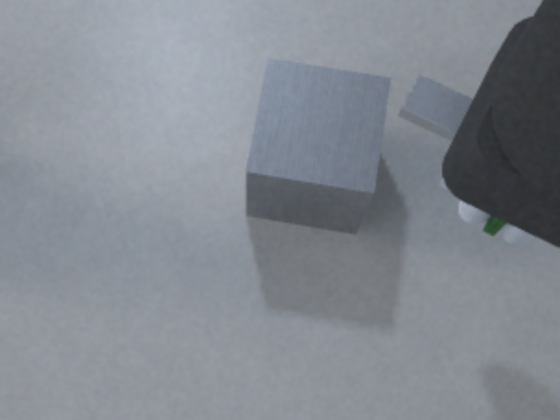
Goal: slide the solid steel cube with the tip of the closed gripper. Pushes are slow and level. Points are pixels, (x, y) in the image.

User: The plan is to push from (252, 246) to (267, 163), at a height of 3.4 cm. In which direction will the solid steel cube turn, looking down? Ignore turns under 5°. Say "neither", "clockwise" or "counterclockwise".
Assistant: clockwise
